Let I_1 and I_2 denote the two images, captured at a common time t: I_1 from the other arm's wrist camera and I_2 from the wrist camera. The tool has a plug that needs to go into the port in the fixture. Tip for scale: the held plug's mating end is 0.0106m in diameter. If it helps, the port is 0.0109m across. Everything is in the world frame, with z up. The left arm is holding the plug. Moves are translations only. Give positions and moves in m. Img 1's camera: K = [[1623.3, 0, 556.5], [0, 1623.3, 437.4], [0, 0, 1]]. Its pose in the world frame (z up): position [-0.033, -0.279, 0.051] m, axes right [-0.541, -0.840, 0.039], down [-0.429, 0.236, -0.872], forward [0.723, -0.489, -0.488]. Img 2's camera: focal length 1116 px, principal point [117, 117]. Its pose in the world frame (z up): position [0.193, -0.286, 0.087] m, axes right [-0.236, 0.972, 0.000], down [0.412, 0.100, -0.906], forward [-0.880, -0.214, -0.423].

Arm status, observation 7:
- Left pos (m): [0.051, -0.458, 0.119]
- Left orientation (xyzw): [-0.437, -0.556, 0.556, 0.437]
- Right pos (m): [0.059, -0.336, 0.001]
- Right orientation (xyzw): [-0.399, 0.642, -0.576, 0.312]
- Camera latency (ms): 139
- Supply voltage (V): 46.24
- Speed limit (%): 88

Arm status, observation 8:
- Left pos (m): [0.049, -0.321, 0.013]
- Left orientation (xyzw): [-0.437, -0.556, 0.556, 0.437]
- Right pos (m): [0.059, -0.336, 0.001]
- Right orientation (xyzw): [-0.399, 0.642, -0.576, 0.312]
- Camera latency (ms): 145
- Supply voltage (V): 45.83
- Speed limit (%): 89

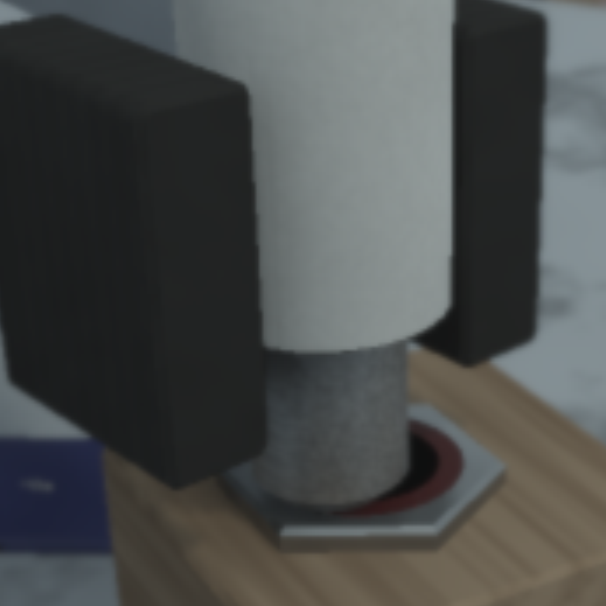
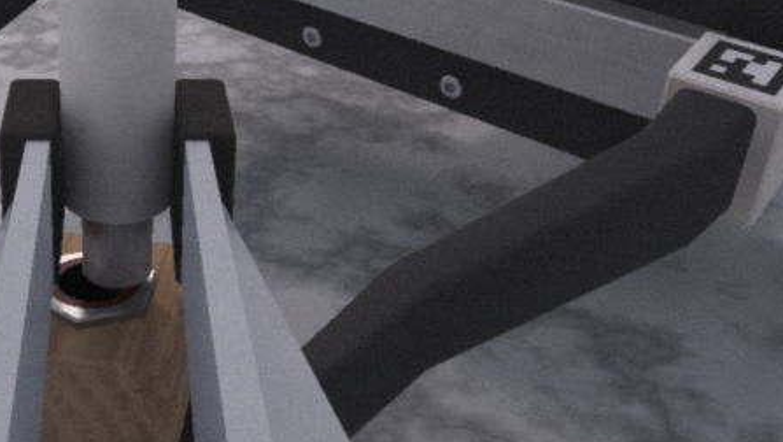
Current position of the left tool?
[0.049, -0.321, 0.013]
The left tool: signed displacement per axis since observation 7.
[-0.002, 0.137, -0.106]
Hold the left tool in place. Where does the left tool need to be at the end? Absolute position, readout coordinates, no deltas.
[0.049, -0.321, 0.013]
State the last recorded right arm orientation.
[-0.399, 0.642, -0.576, 0.312]
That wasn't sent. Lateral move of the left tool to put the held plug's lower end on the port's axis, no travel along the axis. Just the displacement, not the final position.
[0.002, -0.003, 0.000]
